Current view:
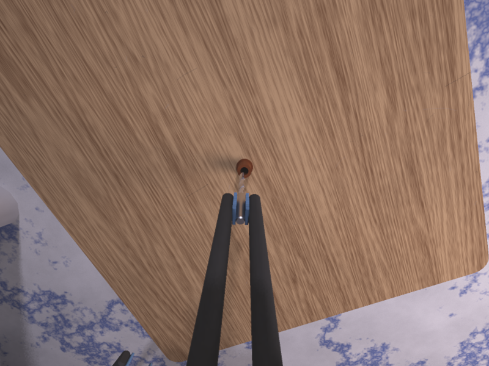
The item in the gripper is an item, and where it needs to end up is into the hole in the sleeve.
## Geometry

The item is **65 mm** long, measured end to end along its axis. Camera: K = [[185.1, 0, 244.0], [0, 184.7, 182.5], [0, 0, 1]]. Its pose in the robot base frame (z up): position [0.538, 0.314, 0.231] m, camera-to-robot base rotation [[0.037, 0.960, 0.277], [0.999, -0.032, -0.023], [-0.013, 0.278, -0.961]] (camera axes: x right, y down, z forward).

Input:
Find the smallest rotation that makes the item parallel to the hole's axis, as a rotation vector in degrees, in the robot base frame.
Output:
[0, -11, 0]

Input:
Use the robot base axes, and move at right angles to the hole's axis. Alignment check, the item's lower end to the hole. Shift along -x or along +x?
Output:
-x

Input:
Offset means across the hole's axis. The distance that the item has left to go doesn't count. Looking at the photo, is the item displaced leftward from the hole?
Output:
Yes

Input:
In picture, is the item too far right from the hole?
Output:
No

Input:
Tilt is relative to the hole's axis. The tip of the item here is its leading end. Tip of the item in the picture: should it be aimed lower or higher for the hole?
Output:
lower

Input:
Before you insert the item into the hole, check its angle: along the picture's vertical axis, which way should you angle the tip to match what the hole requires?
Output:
Down

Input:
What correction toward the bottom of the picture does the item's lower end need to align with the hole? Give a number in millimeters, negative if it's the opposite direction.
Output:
-2.7

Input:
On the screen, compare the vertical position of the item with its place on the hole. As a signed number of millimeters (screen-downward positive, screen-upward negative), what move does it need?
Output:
-2.7 mm

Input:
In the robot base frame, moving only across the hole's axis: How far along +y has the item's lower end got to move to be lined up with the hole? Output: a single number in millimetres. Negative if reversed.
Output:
2.1

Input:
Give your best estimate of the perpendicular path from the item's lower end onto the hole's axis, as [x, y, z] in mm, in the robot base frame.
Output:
[-2.7, 2.1, 0.0]

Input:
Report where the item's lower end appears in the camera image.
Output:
(242, 174)

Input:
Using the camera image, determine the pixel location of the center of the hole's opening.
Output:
(244, 171)

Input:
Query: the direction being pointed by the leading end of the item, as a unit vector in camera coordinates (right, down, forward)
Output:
[0.00, -0.46, 0.89]

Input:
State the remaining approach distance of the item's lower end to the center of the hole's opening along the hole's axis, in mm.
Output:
Hard to tell from nearly end-on: roughly 0 to 5 mm. A look from the side would settle it.

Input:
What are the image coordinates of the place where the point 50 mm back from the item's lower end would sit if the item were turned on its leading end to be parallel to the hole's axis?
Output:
(240, 193)

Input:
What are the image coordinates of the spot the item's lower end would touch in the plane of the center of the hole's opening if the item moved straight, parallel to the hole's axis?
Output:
(242, 174)

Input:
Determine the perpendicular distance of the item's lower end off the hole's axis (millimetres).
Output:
3.4 mm
